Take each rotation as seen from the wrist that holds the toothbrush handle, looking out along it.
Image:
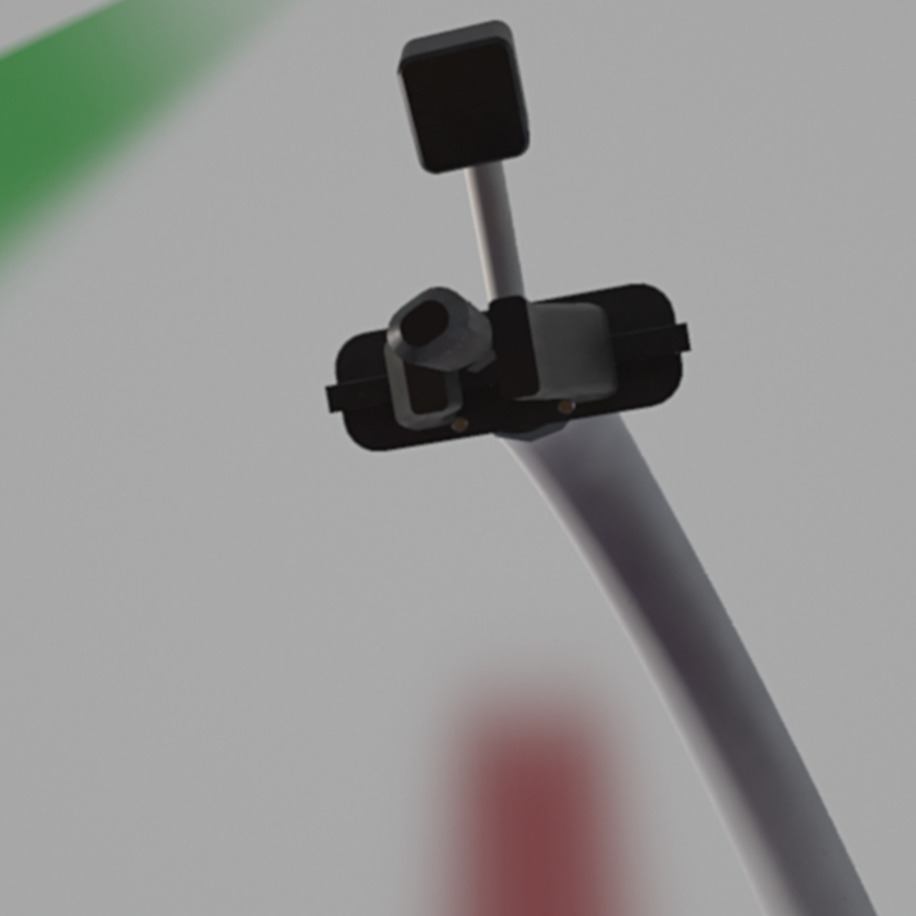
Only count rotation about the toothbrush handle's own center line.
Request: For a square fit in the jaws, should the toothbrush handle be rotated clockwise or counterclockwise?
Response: Counterclockwise
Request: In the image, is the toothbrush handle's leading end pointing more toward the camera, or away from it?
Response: Toward
